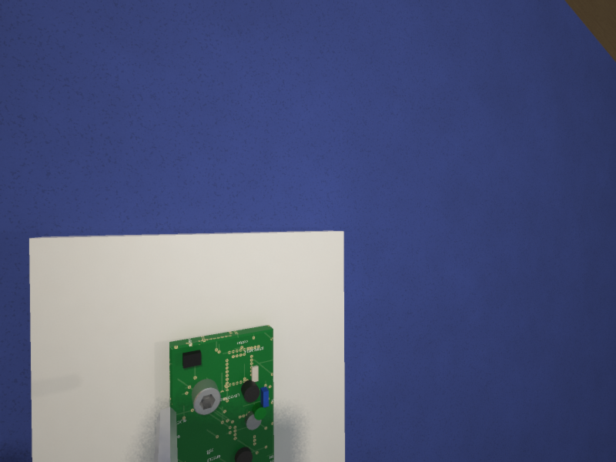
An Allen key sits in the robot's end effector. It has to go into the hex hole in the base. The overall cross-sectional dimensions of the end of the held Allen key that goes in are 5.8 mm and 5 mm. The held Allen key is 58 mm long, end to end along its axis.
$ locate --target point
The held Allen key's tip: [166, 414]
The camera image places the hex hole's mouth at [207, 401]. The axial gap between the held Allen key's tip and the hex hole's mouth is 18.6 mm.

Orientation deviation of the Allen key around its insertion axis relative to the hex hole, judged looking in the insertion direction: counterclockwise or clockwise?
counterclockwise

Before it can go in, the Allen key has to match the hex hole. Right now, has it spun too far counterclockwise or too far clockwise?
counterclockwise

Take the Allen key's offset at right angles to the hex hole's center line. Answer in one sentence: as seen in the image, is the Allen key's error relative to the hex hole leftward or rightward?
Its error is leftward.

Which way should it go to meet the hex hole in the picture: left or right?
Right

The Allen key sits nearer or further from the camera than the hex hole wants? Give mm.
Nearer, 13 mm.
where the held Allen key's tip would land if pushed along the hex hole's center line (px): [165, 385]

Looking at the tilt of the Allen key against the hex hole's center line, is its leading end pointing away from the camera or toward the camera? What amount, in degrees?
1° toward

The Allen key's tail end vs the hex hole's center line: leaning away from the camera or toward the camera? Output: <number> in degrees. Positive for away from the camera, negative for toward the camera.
1
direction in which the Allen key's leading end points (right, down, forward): [-0.41, -0.03, 0.91]
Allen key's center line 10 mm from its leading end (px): [166, 436]
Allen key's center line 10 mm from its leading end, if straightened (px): [167, 435]
